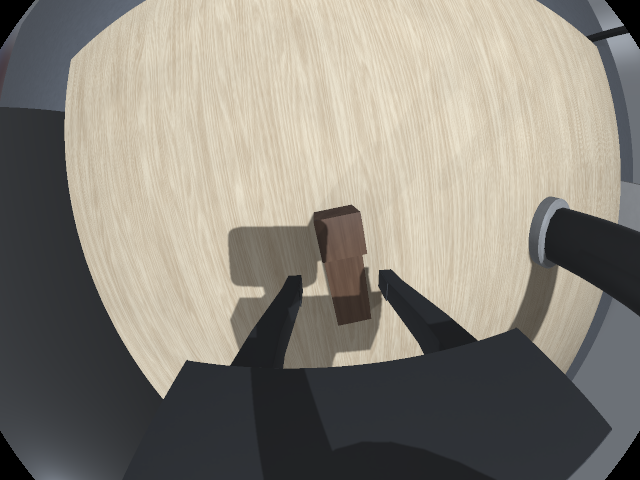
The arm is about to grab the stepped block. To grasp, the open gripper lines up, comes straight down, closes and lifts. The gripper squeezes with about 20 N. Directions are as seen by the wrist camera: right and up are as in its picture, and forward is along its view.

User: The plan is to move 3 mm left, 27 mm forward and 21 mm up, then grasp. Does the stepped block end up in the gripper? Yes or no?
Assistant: Yes

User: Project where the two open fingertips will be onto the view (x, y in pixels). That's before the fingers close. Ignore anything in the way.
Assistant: [300, 250] and [366, 246]
